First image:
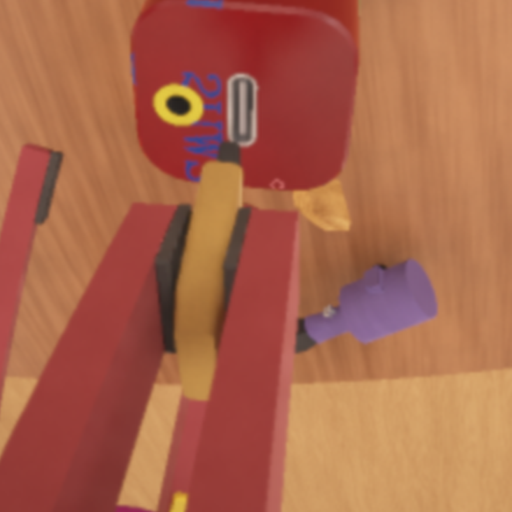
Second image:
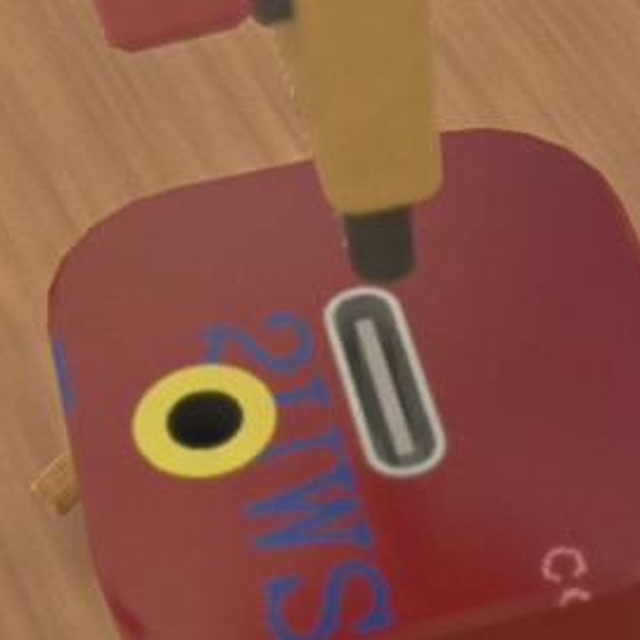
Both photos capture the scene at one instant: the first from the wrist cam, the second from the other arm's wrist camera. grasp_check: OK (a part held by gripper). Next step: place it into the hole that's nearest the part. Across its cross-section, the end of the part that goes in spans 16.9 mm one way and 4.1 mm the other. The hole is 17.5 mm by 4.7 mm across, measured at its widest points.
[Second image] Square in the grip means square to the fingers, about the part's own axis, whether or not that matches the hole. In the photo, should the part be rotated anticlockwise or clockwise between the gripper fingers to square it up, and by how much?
It should be rotated 3° anticlockwise between the fingers.
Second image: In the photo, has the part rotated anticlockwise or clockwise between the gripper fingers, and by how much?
It has rotated 3° clockwise between the fingers.
